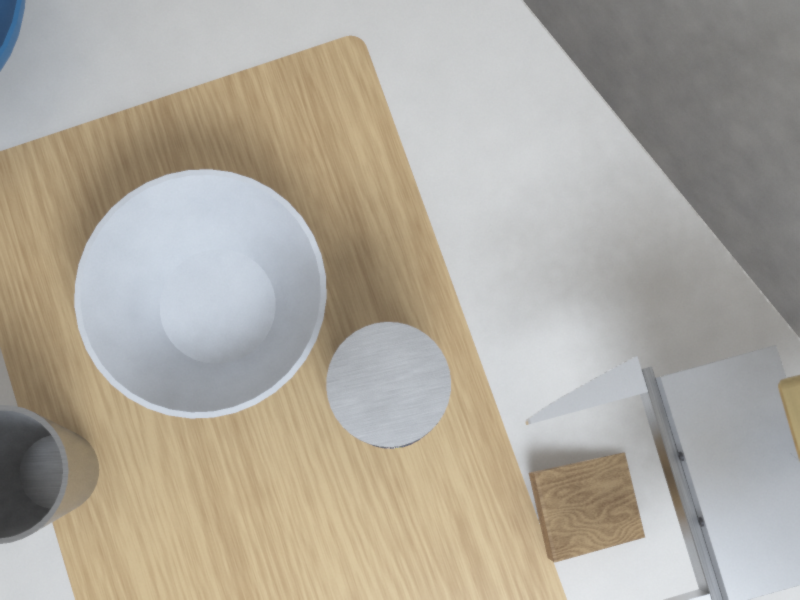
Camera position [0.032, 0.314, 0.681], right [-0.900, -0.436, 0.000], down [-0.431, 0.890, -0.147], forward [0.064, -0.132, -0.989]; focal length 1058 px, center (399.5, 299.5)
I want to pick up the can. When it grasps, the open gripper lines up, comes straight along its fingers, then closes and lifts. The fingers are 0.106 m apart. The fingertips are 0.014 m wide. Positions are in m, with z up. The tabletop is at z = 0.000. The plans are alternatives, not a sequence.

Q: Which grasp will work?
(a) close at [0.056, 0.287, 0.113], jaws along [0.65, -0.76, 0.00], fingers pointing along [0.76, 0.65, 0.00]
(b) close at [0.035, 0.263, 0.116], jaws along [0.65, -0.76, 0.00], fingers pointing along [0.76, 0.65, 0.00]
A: (a)

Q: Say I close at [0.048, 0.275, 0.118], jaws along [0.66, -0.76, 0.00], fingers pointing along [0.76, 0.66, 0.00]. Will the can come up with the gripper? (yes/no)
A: yes

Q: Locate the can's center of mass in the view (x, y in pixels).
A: [389, 391]

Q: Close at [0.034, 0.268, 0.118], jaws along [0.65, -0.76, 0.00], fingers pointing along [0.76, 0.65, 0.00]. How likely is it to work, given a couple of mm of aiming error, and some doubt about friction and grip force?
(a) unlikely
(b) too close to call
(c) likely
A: a

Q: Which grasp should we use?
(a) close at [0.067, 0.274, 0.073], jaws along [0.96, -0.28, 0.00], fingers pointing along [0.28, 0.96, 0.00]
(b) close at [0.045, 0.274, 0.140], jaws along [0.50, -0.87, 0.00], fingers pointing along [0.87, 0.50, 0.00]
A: (a)
